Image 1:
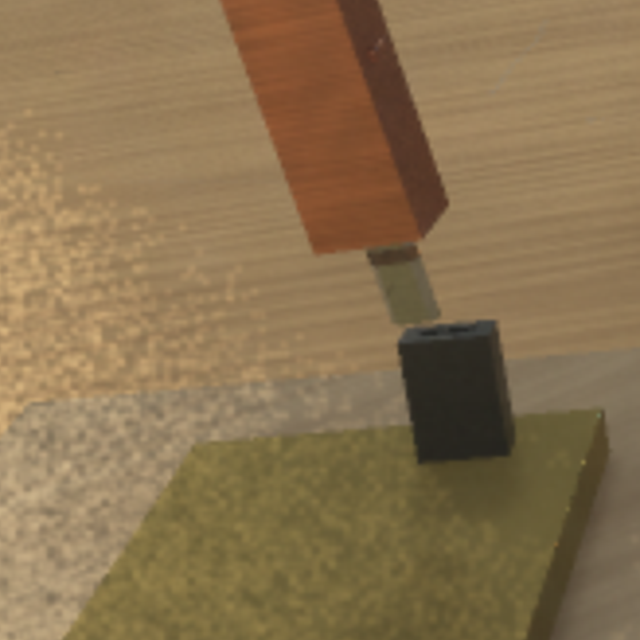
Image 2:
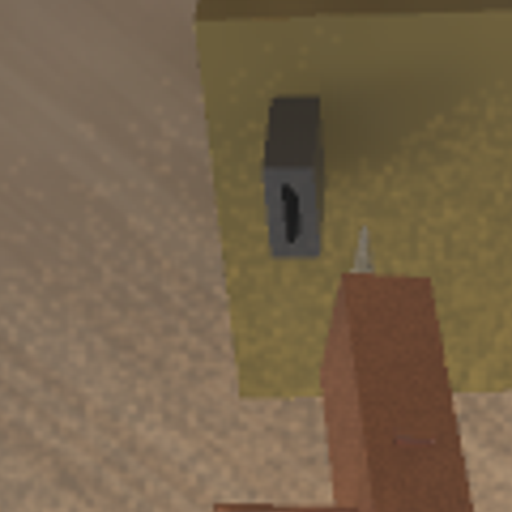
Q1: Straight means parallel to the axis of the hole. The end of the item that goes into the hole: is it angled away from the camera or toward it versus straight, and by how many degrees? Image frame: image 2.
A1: Toward the camera, 7.1°
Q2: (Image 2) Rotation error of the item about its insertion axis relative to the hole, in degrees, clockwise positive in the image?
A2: +12.6
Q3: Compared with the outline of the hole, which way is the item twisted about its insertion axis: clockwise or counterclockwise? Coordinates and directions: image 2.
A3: It's twisted clockwise.
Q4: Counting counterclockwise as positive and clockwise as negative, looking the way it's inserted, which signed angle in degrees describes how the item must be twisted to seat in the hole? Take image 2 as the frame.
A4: 12.6°
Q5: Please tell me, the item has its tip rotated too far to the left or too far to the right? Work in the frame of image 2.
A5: Too far to the left.
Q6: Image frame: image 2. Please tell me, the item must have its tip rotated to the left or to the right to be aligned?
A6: To the right.
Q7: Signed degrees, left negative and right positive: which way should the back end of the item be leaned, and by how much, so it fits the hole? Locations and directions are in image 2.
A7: -7.3°
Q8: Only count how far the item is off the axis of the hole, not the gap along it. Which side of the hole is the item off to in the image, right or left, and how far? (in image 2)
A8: Right, 5 mm
